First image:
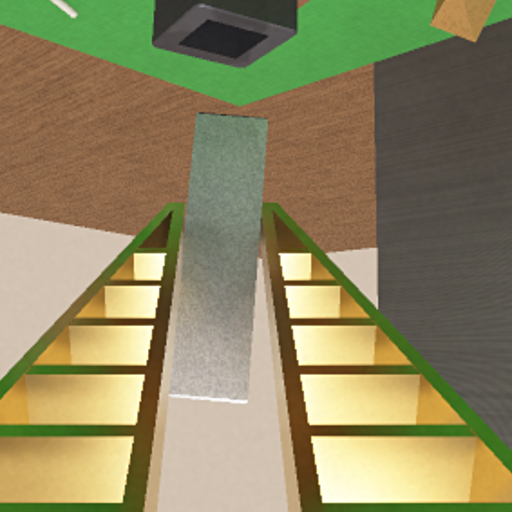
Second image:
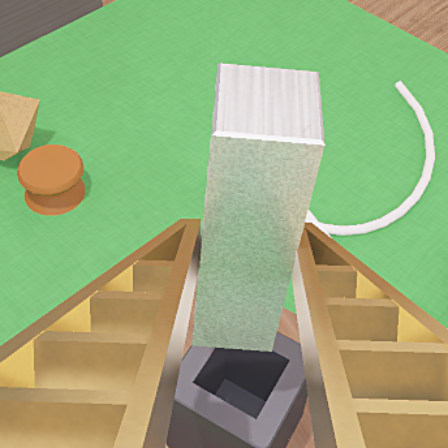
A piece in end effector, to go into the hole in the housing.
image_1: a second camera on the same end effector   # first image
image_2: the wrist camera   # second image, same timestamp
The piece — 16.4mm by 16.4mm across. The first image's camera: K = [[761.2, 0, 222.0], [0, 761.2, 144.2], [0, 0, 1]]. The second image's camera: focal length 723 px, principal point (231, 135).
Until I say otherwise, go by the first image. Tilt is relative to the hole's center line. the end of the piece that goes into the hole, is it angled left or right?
right
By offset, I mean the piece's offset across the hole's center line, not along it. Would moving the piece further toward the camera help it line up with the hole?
Yes
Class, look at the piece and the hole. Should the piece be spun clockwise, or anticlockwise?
clockwise
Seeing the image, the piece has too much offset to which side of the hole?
The right
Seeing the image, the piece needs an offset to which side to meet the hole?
The left
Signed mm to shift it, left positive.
3 mm
